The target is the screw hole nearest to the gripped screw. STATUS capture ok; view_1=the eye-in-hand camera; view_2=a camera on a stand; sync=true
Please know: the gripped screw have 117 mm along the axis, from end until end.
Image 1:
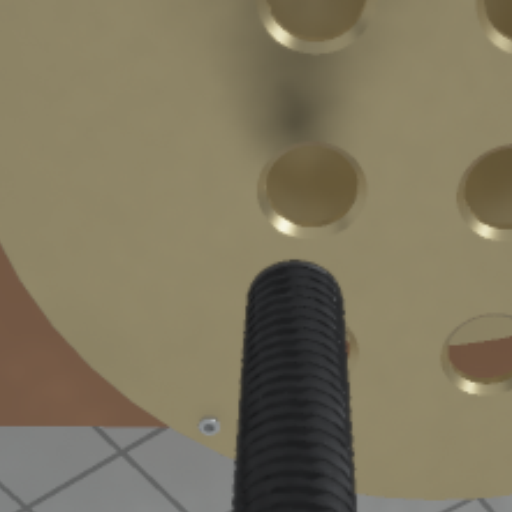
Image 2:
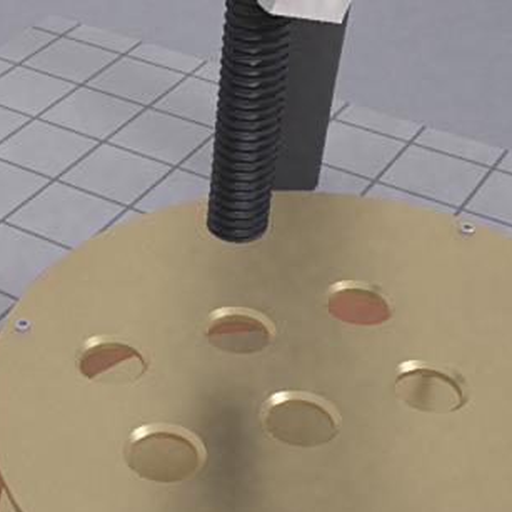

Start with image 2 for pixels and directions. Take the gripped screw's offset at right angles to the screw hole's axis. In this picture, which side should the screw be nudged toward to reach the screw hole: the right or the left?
It should be nudged toward the right.

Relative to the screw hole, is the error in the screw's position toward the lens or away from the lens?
Away from the lens

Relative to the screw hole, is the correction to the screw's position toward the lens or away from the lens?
Toward the lens
